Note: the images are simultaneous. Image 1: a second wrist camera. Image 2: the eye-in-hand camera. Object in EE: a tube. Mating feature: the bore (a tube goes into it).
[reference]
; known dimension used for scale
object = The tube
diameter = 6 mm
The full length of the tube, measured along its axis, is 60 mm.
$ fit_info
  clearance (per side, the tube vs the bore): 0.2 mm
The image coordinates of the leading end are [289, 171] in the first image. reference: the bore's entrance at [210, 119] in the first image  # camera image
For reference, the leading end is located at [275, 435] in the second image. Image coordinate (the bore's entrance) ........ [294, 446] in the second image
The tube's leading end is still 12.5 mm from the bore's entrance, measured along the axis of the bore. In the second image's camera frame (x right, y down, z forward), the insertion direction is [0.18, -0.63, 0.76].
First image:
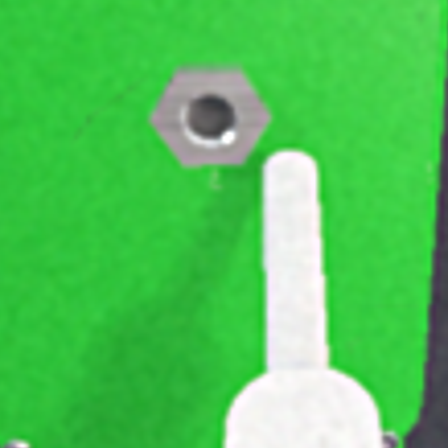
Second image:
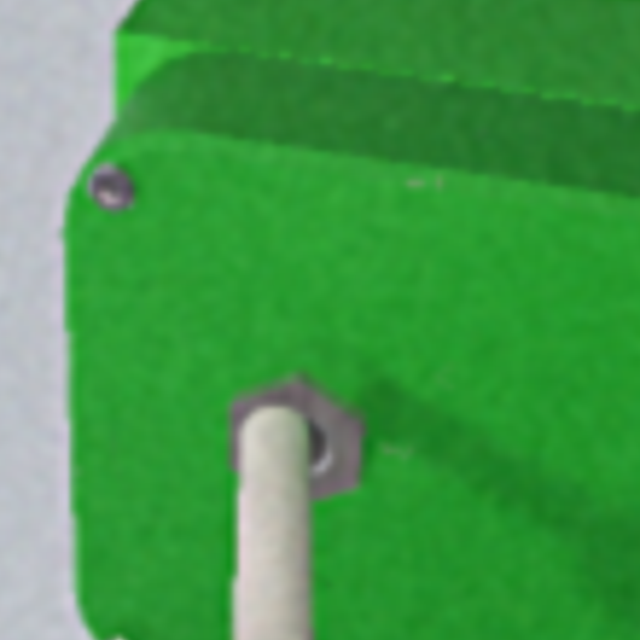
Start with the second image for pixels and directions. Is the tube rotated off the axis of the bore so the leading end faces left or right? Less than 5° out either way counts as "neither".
Left
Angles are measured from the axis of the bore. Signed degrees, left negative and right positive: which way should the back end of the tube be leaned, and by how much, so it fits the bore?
-11°
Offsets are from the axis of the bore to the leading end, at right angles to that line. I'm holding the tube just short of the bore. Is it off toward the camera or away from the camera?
It's off toward the camera.
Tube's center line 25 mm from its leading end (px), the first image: [296, 334]
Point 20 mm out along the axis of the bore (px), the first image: [207, 206]
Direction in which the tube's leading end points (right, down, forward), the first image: [-0.02, -0.77, 0.64]
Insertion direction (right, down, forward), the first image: [-0.03, -0.63, 0.78]
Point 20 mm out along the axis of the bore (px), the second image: [250, 569]
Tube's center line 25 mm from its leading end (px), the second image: [274, 616]
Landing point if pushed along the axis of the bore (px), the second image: [303, 363]
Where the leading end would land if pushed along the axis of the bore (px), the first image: [286, 119]
